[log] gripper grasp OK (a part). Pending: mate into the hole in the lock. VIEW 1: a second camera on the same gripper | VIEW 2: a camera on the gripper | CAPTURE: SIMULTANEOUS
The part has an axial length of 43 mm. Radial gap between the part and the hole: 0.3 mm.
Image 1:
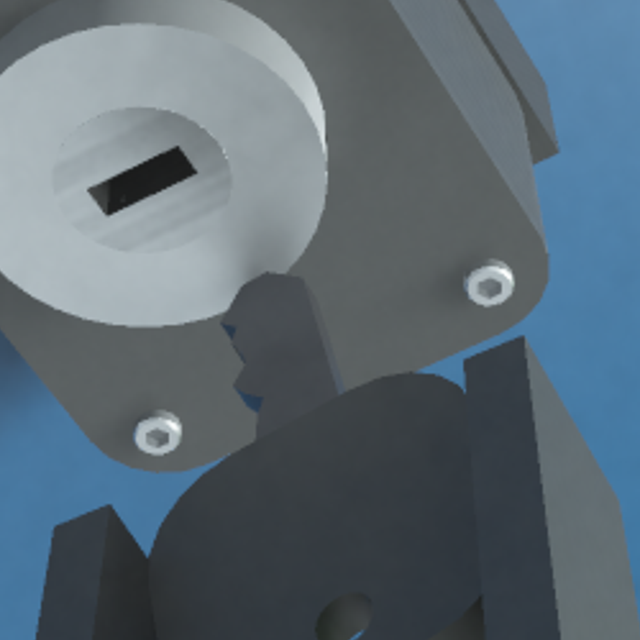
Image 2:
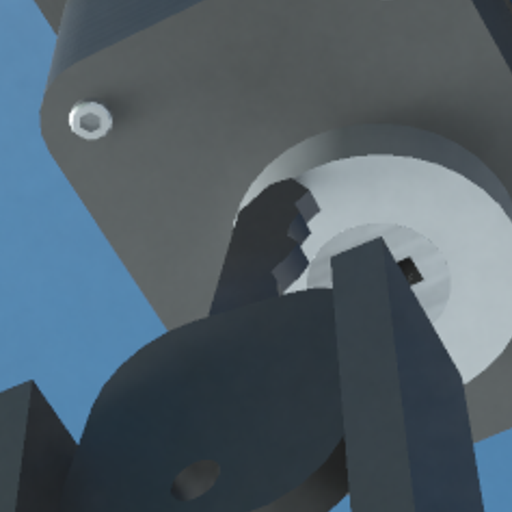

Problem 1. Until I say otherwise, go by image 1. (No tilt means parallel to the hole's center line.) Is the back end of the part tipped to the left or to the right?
right

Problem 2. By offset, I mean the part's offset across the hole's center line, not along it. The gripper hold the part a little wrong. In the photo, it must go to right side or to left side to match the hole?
Left side

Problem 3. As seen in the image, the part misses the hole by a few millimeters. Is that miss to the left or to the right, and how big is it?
To the right, 9.2 mm

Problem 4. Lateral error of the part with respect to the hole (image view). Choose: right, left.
Right

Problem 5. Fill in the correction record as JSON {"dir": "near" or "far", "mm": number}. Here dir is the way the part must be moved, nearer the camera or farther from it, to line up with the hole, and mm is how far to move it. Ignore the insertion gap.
{"dir": "near", "mm": 9.6}

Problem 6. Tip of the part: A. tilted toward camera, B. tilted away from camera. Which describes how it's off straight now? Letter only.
B
